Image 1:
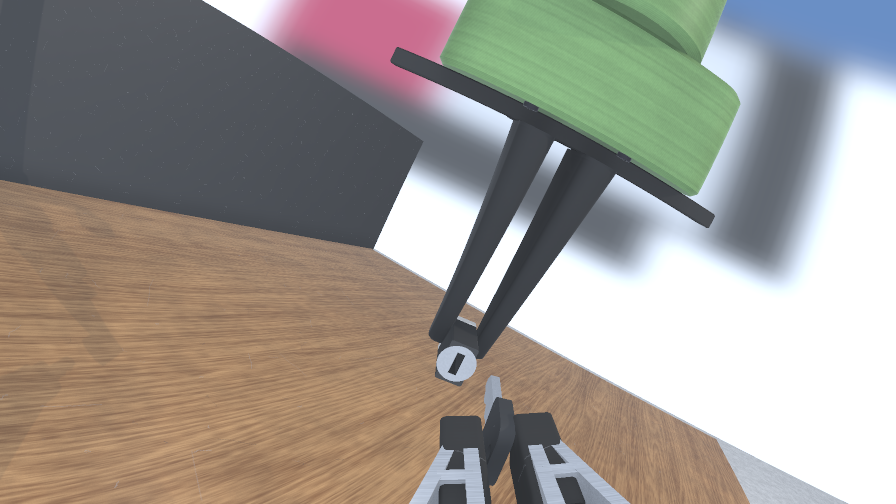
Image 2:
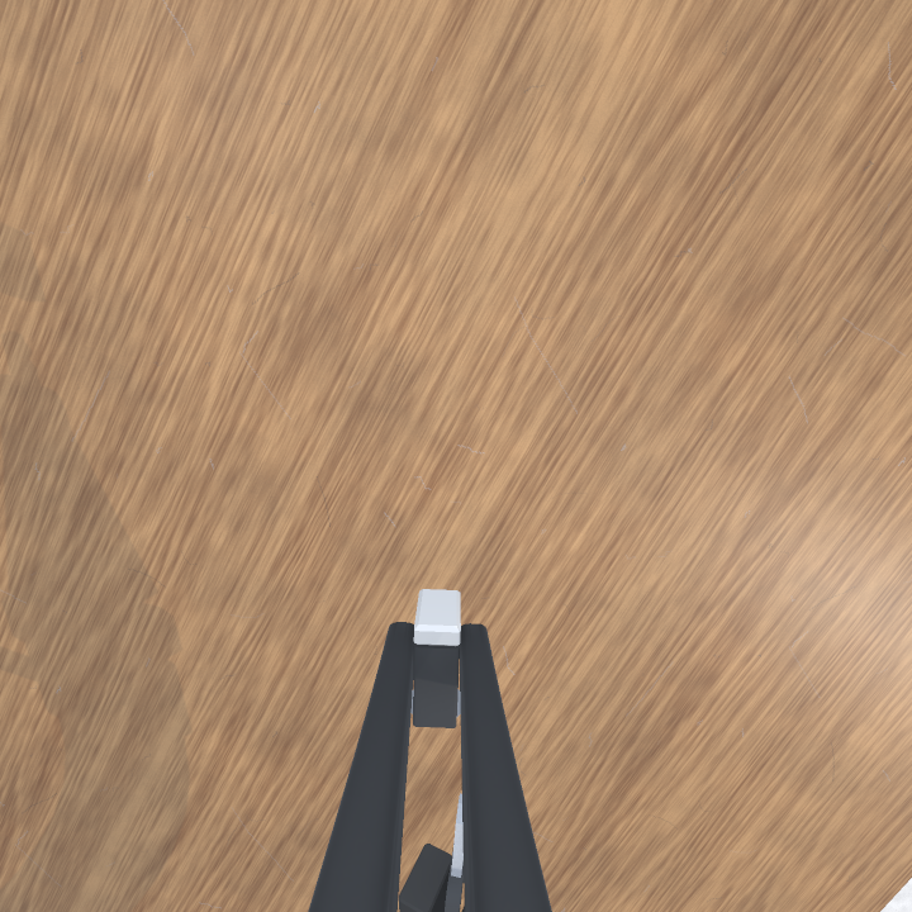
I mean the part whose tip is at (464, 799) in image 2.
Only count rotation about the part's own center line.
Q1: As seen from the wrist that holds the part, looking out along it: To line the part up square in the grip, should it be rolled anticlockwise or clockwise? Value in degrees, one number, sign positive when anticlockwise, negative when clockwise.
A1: 16

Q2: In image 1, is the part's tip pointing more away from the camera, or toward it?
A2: away

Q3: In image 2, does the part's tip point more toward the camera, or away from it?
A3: toward
